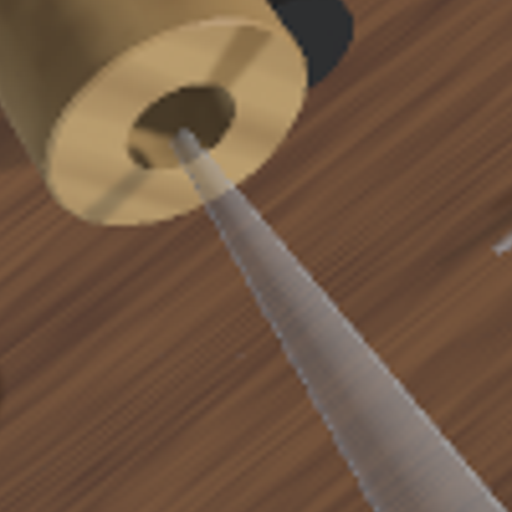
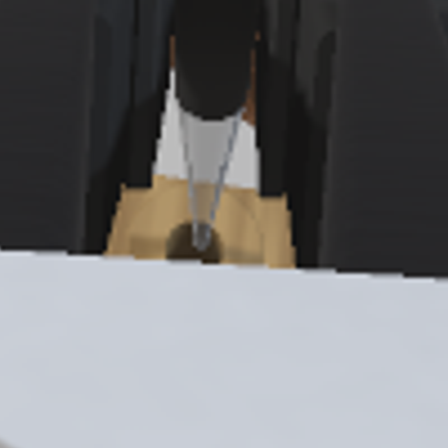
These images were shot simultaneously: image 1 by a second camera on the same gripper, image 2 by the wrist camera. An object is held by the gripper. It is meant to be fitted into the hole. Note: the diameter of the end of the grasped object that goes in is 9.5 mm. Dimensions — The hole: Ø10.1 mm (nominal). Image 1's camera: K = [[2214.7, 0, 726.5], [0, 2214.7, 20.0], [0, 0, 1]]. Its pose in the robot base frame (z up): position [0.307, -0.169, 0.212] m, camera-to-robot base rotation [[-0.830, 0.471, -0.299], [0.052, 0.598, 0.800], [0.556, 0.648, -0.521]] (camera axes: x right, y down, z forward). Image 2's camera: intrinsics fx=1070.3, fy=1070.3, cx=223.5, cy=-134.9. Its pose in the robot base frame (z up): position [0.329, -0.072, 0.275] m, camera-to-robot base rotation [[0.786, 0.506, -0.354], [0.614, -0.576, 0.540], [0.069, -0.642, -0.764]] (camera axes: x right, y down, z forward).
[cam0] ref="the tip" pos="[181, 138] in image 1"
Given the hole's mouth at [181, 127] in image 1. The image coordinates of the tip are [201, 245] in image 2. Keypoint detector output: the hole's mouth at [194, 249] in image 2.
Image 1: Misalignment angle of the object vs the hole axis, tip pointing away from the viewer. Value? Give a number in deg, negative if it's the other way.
0

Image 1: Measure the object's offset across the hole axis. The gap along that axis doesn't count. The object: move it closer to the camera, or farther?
Closer

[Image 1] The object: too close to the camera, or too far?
Too far
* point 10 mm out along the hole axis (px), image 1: [232, 207]
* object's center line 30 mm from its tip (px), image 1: [351, 387]
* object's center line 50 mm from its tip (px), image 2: [210, 104]
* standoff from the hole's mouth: 0.2 mm
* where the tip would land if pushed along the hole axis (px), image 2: [201, 245]
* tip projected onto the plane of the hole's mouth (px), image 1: [180, 137]

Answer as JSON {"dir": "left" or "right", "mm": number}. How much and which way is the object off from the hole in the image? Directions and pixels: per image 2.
{"dir": "right", "mm": 1.0}

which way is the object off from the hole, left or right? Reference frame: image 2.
right
